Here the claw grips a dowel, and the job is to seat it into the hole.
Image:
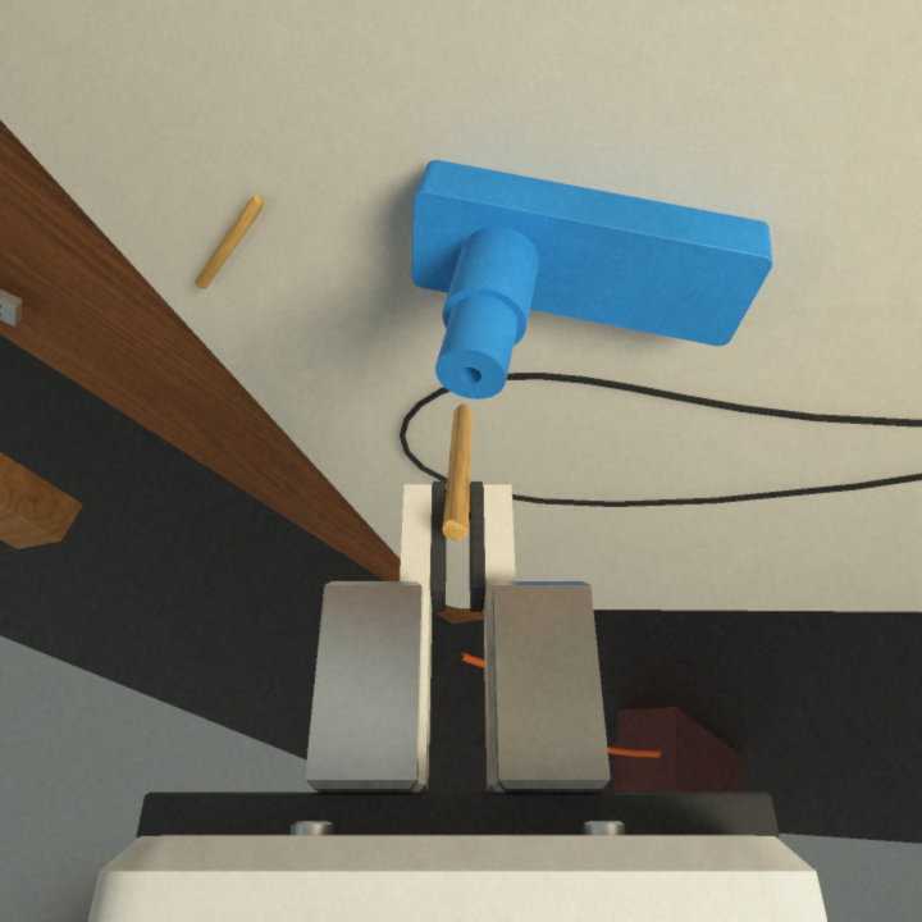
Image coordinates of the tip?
(463, 410)
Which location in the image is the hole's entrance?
(470, 375)
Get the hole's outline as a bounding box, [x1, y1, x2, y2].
[459, 367, 481, 382]
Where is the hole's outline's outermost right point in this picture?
(481, 378)
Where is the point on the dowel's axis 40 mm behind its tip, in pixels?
(456, 515)
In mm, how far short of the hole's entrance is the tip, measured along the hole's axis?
10 mm
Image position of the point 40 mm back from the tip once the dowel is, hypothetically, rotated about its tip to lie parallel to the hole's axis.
(420, 577)
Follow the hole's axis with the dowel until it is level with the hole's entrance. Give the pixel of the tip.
(471, 375)
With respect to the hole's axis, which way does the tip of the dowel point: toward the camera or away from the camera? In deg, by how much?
away, 26°
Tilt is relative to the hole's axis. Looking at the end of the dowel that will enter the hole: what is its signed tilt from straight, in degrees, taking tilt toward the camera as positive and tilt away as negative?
-26°
